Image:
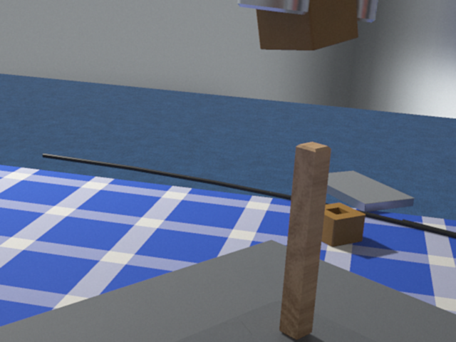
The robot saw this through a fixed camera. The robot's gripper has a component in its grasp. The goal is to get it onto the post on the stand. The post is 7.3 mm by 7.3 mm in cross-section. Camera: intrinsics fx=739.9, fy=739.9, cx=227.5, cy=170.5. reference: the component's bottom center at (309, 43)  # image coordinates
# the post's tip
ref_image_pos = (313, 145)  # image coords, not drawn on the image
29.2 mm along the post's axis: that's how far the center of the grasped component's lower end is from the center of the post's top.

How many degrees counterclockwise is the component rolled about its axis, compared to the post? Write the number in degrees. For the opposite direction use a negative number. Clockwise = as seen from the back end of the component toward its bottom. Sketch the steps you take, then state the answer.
Across its bottom, its midline runs from (282, 43) to (337, 44)
Matched to the post, that would run from (282, 43) to (337, 43)
So it's rolled about 2° clockwise
=> -2
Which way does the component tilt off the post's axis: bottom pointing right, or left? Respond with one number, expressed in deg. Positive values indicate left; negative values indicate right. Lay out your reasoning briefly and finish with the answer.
Bottom at (309, 43)
10 mm back along its center line: (305, 7)
If it were straight, that would be at (312, 7)
The difference has a component of 6.7 px left
At about 3.65 px/mm, that's 6.7 / 3.65 = 1.8 mm
Its back end leans asin(1.8 / 10) = 10° that way, so its bottom points right
=> -10
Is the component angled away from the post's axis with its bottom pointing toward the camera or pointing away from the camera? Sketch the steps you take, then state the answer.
If it were straight, the component would be seen about 84° from end-on
It's seen about 82° from end-on
Its back end leans 84 - 82 = 2° toward the camera, so its bottom points away from the camera
=> away
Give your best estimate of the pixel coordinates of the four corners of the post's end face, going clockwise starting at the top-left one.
(299, 144), (312, 141), (327, 146), (315, 148)
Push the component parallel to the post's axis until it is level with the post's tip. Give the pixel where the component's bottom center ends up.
(299, 145)
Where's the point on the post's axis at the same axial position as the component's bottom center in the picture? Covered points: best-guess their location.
(323, 44)
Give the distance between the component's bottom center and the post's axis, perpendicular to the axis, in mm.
4.3
